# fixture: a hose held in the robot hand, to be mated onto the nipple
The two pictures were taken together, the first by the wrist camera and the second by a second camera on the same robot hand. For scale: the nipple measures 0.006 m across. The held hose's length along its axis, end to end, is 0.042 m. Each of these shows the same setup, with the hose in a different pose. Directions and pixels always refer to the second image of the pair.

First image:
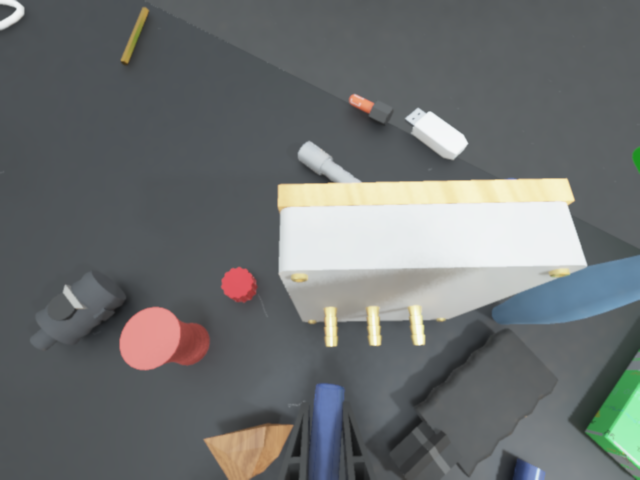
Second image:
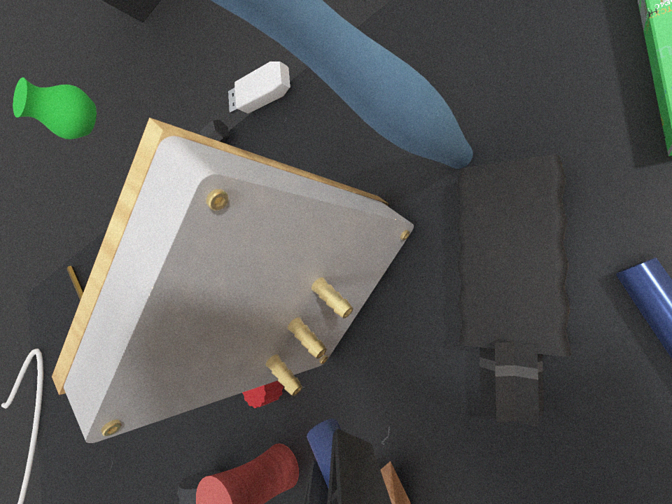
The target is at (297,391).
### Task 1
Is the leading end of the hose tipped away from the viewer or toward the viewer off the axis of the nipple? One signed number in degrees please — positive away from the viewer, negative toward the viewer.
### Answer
6
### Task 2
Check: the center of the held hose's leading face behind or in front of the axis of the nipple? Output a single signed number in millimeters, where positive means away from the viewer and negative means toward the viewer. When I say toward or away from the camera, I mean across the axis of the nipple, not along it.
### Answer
-0.3
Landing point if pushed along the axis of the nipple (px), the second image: (294,393)

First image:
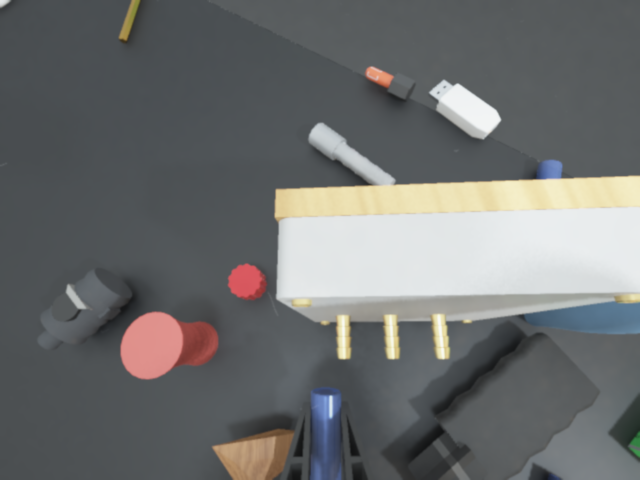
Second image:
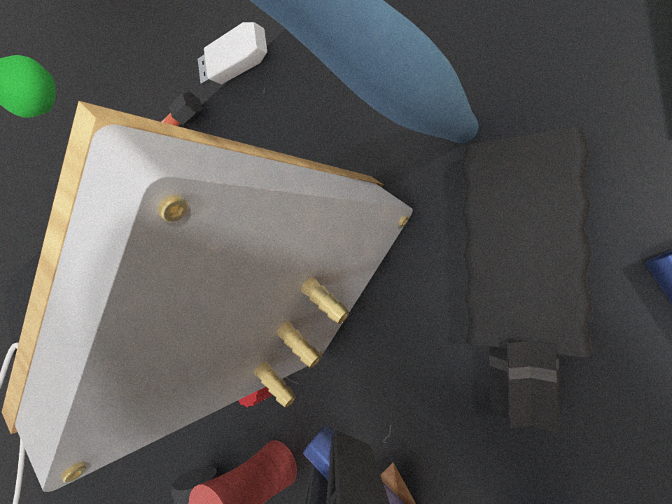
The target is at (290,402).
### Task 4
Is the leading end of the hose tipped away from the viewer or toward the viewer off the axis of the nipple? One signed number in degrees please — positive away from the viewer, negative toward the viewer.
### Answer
-5
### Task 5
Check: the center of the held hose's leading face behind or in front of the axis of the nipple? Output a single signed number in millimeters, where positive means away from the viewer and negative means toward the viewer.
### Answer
8.8
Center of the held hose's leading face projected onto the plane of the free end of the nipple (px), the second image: (290,410)

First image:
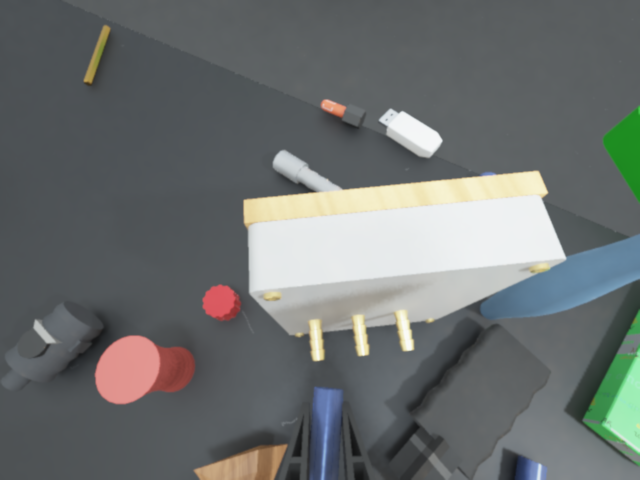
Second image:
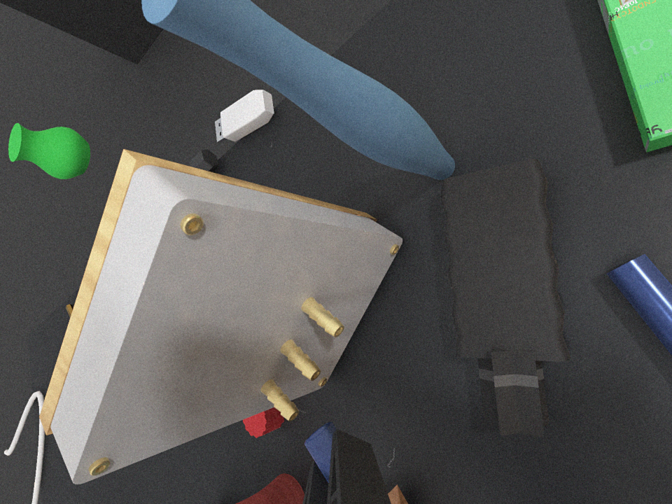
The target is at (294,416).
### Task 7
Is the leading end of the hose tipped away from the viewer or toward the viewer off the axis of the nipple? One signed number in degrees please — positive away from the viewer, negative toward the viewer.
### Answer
-7
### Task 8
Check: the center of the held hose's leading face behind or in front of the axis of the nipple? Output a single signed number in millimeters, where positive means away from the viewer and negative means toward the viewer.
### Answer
-2.0
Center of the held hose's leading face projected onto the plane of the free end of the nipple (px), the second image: (297,409)

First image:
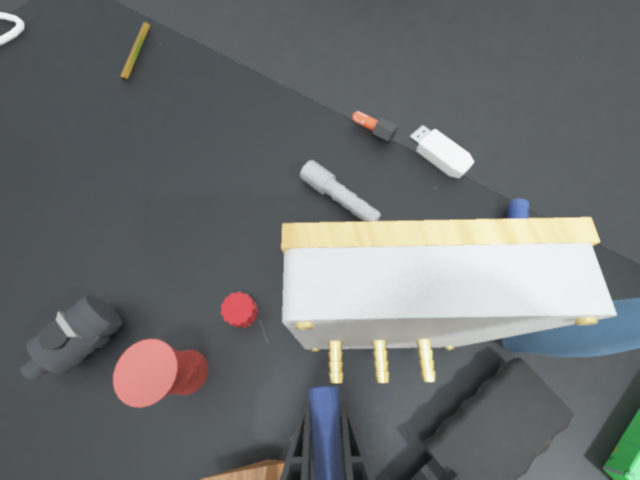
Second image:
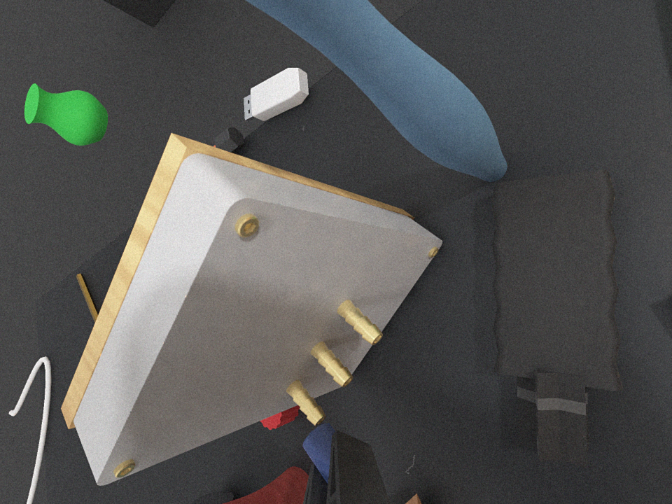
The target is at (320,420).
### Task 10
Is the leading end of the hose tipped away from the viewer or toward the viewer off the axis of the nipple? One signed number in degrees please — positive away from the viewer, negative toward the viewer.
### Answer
6
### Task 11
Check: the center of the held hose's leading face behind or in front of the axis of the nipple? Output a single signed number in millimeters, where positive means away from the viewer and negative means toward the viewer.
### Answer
3.4
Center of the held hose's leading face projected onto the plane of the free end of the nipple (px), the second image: (313,431)

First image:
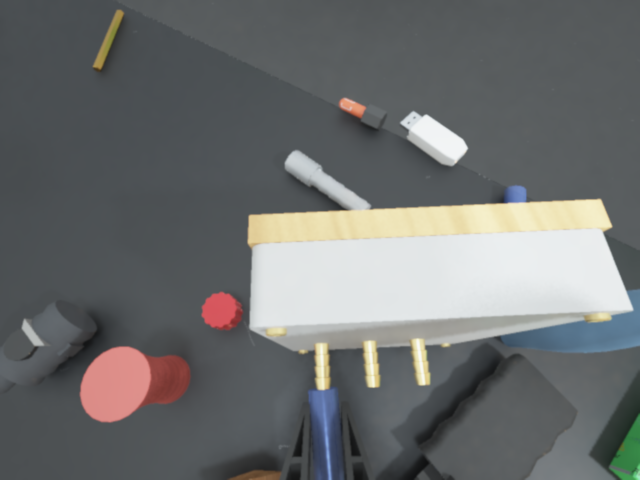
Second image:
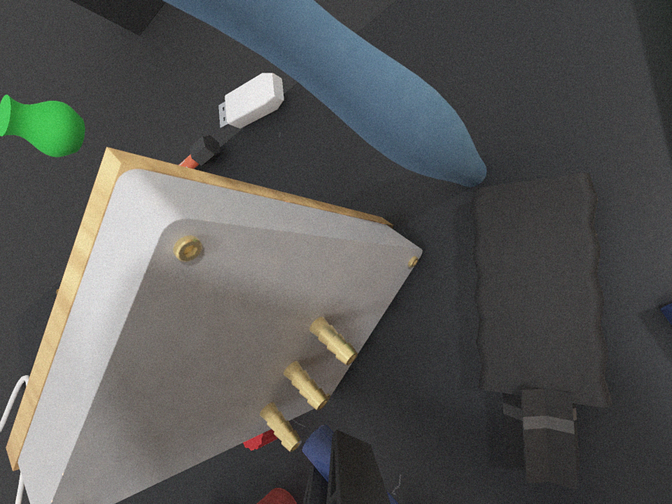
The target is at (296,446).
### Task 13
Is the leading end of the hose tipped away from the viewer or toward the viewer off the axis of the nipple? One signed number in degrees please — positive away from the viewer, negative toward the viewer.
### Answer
2
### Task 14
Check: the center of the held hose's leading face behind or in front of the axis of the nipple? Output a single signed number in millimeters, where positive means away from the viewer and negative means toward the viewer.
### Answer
7.1
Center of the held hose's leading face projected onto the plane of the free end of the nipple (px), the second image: (313,436)

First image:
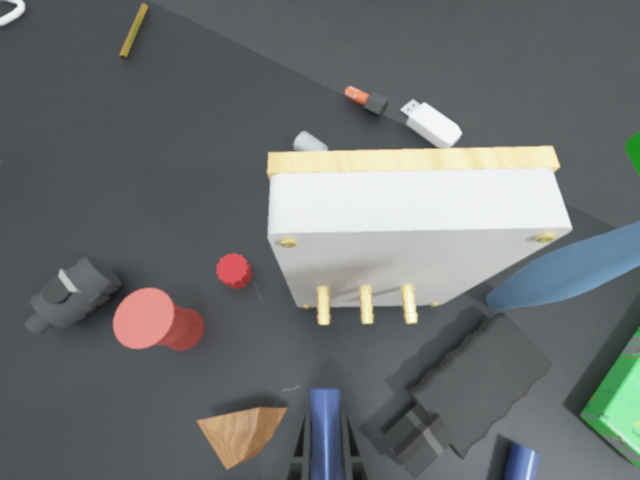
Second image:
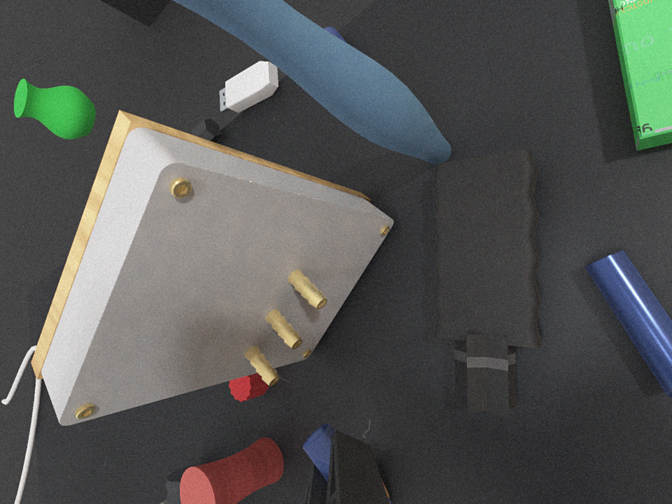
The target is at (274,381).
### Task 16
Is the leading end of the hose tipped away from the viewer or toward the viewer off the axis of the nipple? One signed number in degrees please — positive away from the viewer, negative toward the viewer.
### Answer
0
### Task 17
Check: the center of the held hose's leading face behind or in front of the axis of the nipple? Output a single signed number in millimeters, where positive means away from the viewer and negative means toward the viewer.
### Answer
0.0
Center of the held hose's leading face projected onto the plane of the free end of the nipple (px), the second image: (274,381)
